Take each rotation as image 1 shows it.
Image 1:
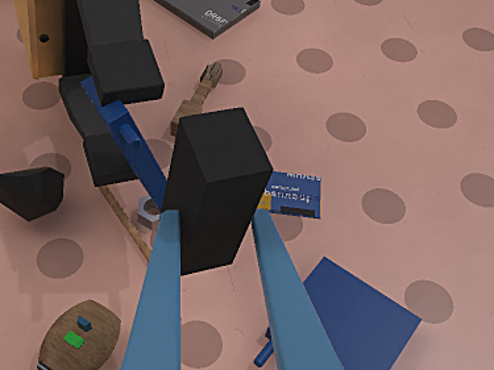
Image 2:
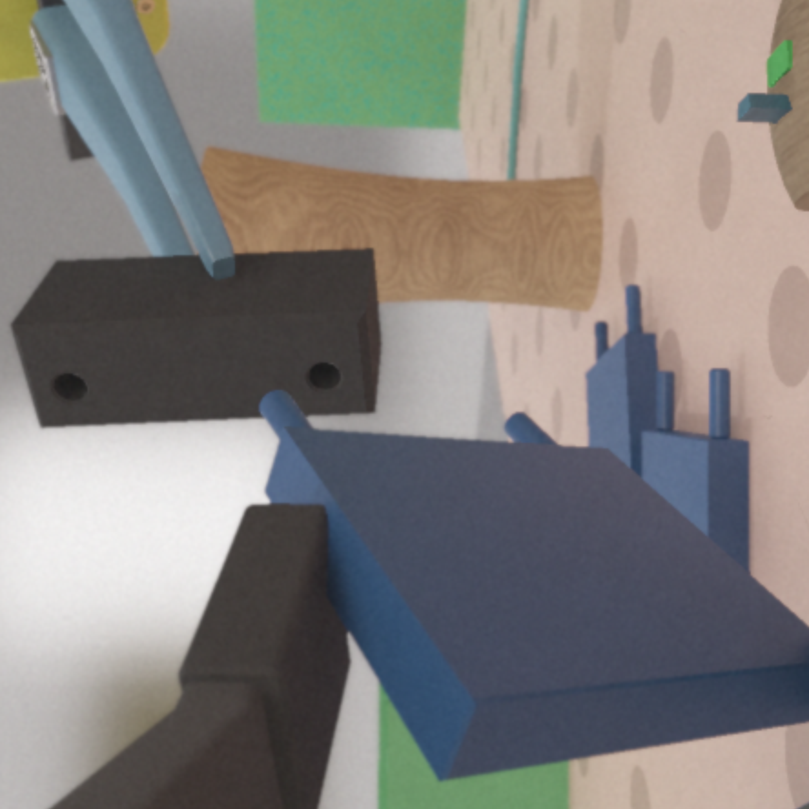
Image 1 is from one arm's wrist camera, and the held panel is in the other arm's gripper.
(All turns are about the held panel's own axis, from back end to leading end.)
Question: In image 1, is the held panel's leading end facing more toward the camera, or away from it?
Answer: toward

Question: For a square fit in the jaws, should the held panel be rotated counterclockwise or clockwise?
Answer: clockwise
